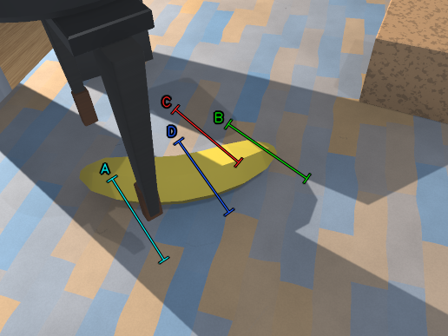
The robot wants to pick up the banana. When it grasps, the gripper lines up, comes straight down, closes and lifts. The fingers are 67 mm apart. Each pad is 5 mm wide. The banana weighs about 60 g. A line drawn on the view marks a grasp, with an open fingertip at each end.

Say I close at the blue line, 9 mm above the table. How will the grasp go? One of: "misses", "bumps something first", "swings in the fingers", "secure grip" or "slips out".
secure grip
